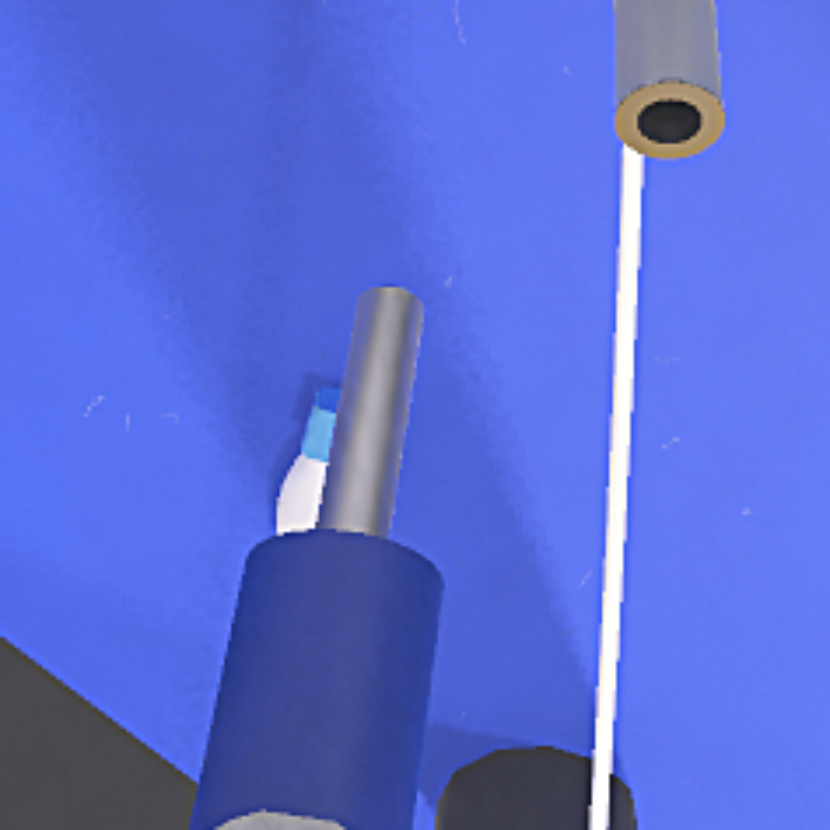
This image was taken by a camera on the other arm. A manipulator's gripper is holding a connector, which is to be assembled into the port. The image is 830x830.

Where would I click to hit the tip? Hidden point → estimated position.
(392, 298)
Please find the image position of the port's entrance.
(669, 121)
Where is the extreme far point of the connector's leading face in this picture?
(393, 311)
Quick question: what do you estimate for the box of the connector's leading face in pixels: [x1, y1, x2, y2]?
[368, 284, 415, 311]
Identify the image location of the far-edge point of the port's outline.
(667, 143)
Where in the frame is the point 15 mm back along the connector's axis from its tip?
(353, 525)
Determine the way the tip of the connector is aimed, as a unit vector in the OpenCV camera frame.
[0.06, -0.78, 0.62]
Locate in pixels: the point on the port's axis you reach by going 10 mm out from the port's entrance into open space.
(675, 240)
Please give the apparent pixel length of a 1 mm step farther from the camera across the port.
10.7
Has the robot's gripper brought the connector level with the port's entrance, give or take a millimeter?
no
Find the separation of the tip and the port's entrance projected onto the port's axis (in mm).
14.3
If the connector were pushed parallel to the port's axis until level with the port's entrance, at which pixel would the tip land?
(407, 121)
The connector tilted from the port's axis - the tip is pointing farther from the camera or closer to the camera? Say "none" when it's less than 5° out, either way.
none
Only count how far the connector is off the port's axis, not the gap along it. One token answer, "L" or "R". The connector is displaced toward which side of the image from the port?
L
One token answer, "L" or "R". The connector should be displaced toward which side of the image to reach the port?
R
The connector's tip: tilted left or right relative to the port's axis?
right
